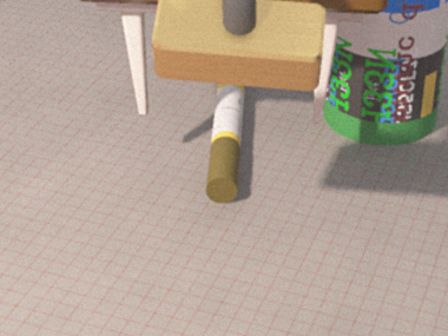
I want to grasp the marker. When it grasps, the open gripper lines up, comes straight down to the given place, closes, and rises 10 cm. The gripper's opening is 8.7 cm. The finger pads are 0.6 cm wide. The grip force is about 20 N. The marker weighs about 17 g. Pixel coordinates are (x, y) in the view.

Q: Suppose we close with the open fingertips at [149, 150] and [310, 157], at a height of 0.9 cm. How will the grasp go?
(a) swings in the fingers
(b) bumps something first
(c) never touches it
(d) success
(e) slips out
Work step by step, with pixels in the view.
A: Way in: clear.
The fingers overlap it by 0.7 cm from their tips.
Width at the pads: 1.5 cm
Once gripped, the pads press on it about 5° from head-on.
Weight: about 17 g
Center of mass: [228, 120], 3.6 cm horizontally from the middle of where it's gripped
The pads can hold that.
Answer: d
